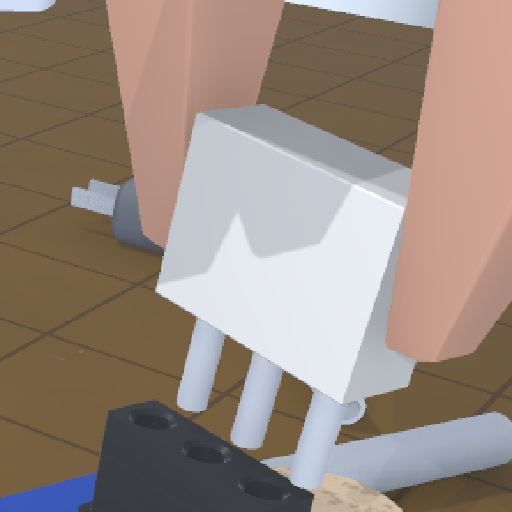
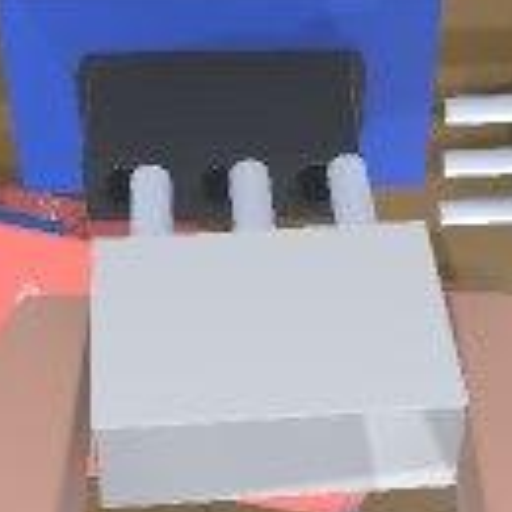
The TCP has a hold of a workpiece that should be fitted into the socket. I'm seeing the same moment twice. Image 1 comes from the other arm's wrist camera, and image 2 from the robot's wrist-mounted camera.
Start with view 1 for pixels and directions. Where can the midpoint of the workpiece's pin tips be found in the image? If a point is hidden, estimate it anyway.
[245, 441]
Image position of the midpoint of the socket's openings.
[206, 451]
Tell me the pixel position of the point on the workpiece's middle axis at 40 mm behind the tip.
[318, 185]
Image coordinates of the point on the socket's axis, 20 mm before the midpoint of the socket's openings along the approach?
[233, 328]
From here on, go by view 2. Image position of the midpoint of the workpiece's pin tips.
[248, 174]
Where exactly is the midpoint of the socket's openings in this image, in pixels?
[222, 188]
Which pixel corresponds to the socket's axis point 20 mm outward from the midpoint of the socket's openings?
[222, 299]
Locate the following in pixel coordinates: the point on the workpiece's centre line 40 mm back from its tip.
[276, 423]
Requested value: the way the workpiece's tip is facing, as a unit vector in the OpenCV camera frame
[-0.08, -0.71, 0.70]
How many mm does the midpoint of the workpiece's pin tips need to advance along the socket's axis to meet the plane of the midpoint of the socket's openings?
2.5 mm
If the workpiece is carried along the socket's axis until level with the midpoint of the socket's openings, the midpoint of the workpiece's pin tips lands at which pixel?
[248, 162]
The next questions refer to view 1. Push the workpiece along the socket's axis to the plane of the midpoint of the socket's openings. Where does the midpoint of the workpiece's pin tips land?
[242, 455]
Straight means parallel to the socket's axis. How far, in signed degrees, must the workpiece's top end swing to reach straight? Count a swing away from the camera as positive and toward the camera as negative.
+2.4°
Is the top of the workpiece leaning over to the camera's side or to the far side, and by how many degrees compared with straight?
To the camera's side, 2.4 degrees.
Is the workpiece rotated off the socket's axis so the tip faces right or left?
left
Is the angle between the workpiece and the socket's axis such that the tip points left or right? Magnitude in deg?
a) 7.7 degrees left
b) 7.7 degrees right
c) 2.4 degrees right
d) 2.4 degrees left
d
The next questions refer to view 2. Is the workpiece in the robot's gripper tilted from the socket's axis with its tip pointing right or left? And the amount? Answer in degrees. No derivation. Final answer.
left, 3.4 degrees
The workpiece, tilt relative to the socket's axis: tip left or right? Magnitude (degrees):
left, 3.4 degrees
